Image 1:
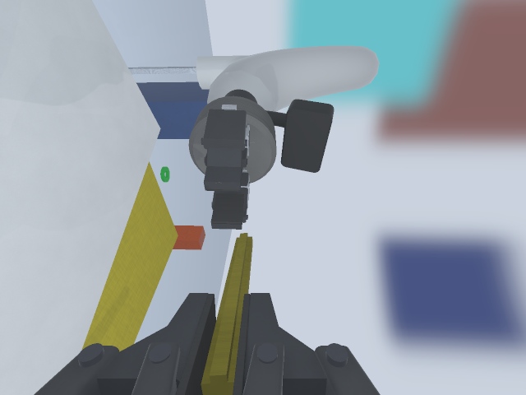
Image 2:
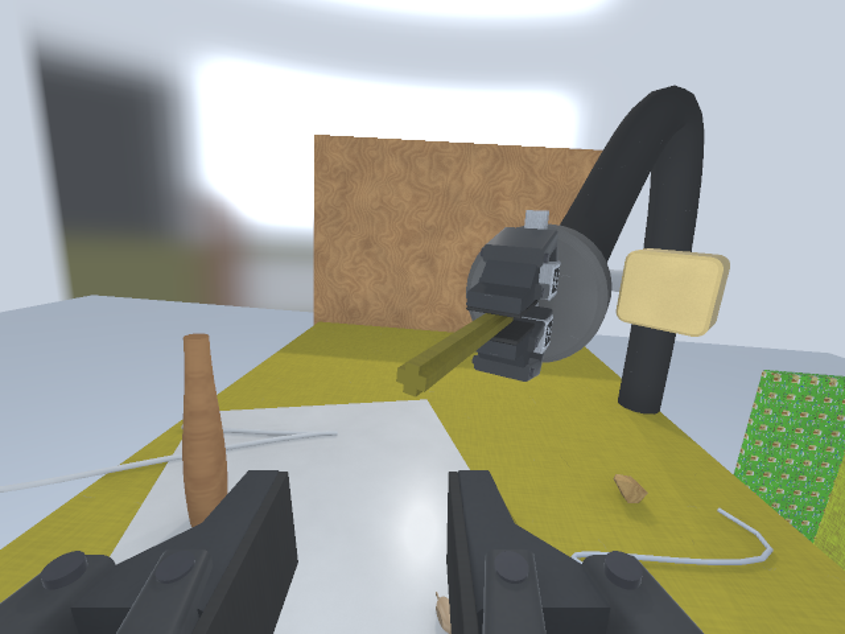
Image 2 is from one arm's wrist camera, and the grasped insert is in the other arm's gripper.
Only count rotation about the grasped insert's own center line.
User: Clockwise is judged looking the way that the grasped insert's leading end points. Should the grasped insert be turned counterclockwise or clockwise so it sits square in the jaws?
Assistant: clockwise
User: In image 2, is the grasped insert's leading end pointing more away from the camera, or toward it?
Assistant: toward
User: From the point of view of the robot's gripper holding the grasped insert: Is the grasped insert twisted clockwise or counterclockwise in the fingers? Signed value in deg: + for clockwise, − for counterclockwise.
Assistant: -5
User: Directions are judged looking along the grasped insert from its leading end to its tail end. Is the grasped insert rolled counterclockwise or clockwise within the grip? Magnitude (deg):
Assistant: 5 deg clockwise
